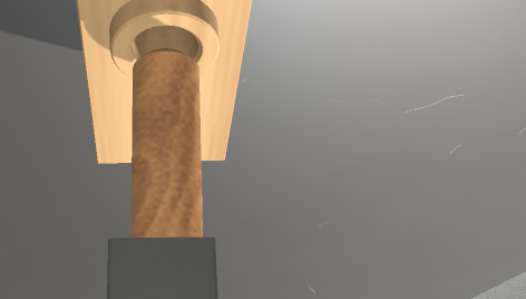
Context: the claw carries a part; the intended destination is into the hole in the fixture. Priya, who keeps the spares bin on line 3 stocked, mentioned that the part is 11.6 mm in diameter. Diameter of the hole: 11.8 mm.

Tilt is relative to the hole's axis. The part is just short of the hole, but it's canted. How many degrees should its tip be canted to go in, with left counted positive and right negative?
+3°
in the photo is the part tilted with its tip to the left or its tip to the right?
right
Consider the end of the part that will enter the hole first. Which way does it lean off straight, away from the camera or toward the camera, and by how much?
Toward the camera, 6°
